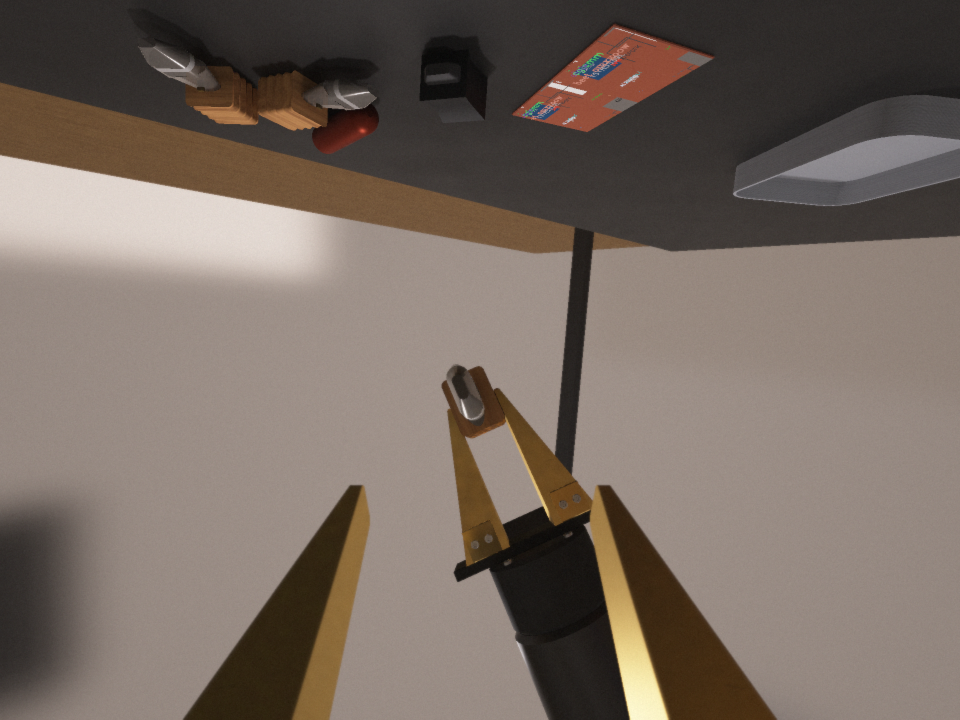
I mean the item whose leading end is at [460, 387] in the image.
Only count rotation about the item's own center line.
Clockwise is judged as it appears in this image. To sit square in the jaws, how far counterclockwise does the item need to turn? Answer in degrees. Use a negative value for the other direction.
0
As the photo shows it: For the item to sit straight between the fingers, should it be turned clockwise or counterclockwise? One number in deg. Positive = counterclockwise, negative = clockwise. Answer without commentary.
0
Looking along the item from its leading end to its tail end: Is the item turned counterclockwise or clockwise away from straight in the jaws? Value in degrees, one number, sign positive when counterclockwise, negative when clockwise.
0
